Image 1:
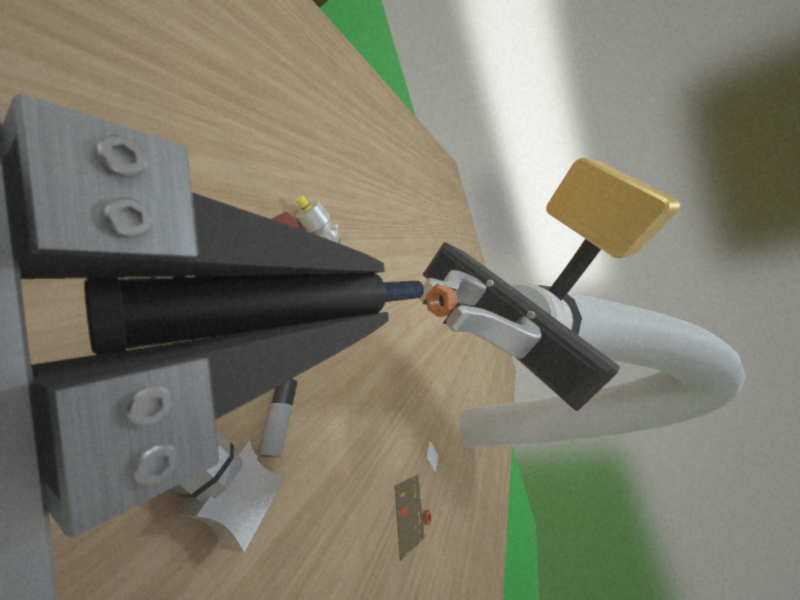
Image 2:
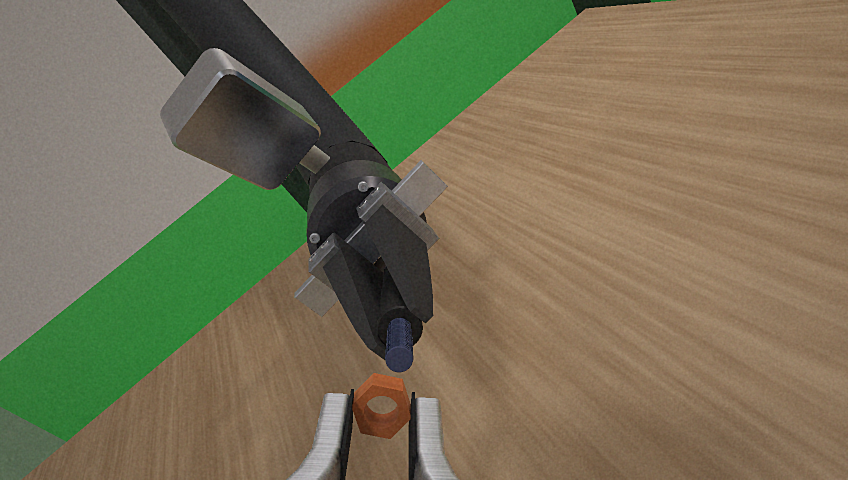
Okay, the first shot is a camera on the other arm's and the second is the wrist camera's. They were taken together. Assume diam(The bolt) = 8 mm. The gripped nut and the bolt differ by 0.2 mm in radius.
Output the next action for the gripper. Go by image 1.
Move the gripped nut 6 mm toward the top of the picture. Then guide it straight on.
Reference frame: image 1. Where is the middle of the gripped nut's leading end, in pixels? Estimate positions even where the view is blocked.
(436, 301)
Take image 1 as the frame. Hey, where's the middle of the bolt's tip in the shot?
(417, 289)
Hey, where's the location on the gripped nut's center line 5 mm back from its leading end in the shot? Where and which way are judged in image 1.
(443, 300)
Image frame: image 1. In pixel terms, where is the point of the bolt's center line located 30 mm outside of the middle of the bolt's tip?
(458, 286)
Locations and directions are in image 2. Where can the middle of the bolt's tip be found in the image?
(399, 359)
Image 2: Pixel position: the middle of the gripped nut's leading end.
(382, 398)
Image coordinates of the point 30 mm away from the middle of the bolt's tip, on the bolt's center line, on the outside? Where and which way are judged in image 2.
(398, 417)
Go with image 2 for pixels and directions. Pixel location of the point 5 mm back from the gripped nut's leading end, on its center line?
(381, 408)
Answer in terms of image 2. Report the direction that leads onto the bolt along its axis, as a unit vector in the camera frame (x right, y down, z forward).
[-0.04, -0.18, 0.98]
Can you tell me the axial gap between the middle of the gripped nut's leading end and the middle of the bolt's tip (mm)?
13 mm
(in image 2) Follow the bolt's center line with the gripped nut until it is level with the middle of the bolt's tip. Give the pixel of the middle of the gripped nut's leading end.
(384, 376)
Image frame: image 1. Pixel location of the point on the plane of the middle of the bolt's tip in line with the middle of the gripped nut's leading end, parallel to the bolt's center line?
(418, 304)
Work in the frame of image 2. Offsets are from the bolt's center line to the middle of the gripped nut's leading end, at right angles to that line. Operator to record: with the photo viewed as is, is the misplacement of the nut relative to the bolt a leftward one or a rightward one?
Leftward
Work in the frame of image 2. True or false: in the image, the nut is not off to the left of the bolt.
False
